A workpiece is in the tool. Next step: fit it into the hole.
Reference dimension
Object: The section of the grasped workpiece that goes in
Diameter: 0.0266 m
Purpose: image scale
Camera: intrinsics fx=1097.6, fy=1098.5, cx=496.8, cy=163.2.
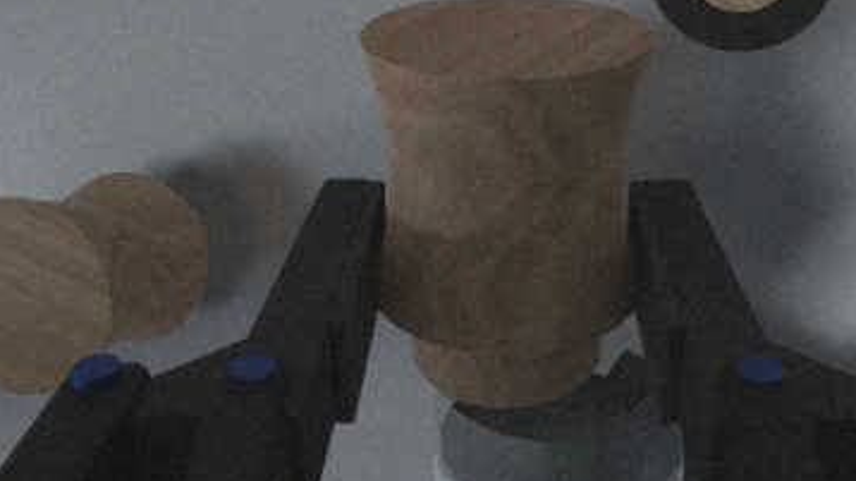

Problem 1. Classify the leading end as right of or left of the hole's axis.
left

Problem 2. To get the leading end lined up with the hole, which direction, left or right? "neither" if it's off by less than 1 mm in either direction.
right

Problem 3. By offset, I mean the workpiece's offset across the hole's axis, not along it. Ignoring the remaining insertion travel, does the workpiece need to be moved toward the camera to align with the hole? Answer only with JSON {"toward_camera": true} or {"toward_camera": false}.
{"toward_camera": false}

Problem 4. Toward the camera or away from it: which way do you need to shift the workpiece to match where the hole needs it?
Away
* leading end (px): (506, 354)
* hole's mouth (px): (560, 363)
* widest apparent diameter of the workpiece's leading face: 178 px
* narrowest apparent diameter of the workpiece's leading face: 98 px
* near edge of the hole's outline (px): (561, 420)
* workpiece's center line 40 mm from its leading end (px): (507, 86)
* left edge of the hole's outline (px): (465, 361)
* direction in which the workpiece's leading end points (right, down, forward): [0.00, 0.92, 0.39]
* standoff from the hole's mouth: 2.6 mm
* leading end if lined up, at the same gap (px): (560, 347)
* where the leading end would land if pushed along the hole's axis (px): (506, 370)
